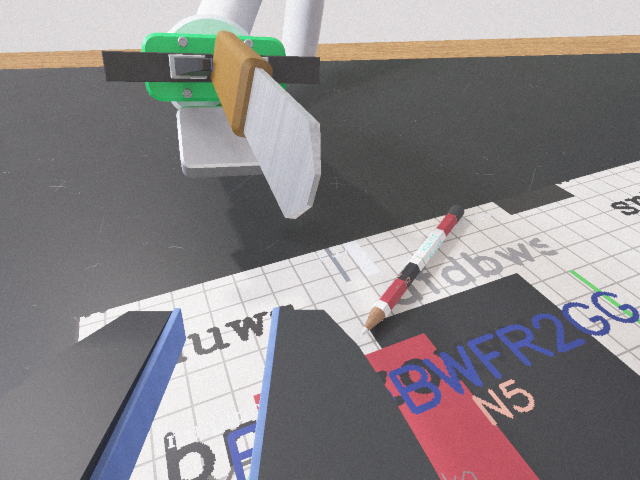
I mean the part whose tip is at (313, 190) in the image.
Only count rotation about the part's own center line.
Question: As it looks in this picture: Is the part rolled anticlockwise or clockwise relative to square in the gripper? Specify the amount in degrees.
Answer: clockwise, 12 degrees
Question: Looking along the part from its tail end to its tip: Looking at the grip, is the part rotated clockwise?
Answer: no
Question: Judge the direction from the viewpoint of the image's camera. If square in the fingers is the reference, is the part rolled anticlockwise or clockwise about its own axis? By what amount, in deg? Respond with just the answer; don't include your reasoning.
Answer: clockwise, 12 degrees
